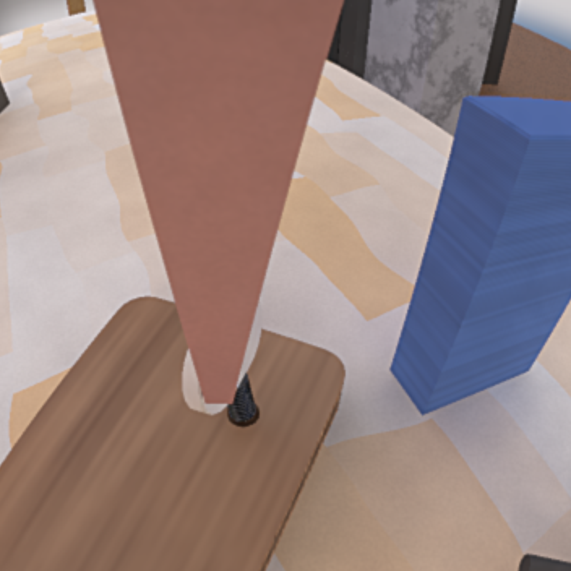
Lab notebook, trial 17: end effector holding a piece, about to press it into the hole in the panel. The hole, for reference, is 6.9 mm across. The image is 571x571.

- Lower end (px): [242, 411]
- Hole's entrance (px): [243, 413]
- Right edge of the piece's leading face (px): [255, 409]
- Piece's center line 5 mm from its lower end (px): [239, 397]
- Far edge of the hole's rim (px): [242, 400]
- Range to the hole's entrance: 11.2 cm
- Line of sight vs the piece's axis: 35°
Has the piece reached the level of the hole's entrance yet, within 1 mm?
Yes
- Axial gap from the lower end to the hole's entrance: 0.4 mm
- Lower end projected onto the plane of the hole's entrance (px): [242, 412]
